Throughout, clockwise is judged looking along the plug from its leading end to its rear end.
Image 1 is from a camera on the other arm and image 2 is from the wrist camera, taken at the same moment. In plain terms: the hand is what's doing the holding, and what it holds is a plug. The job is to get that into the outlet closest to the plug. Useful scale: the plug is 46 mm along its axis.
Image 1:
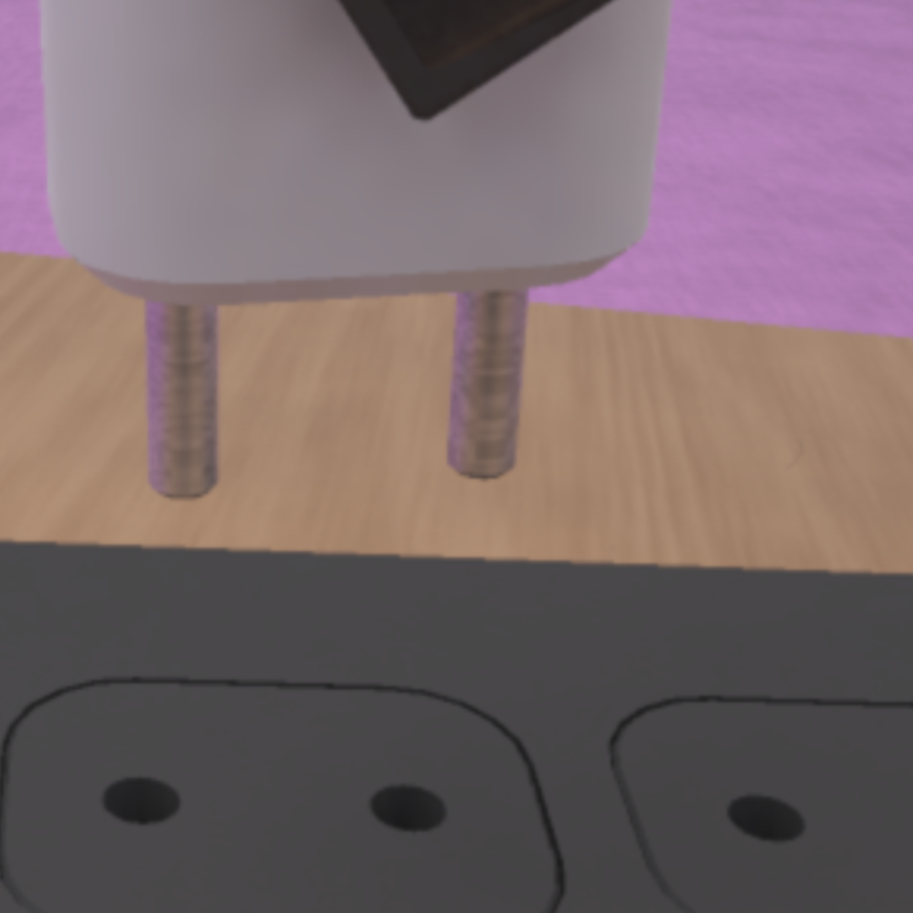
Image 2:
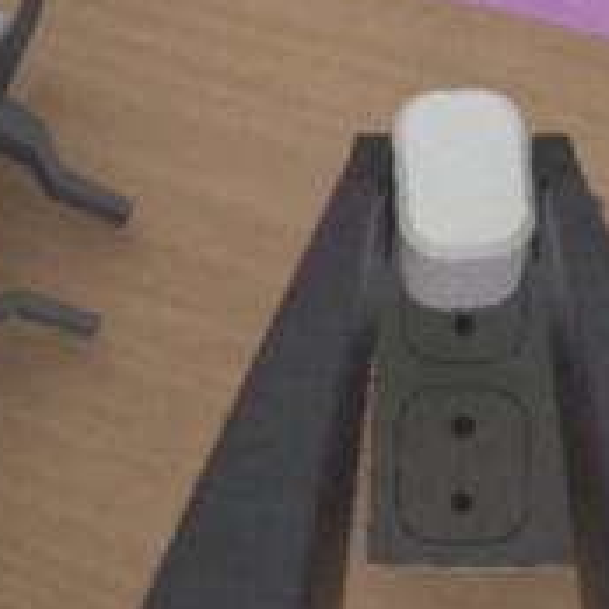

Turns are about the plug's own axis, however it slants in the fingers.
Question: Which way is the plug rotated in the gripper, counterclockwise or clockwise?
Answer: clockwise
